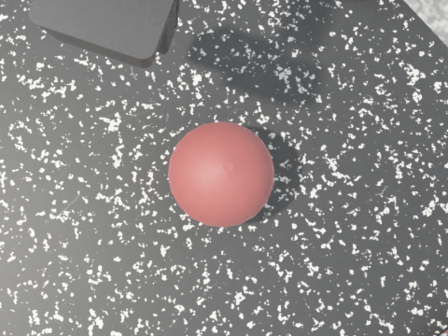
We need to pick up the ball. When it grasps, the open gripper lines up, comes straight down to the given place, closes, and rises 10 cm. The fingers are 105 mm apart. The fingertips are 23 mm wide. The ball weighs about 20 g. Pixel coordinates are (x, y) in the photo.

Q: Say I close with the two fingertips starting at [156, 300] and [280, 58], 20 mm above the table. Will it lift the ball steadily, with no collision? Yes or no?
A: Yes
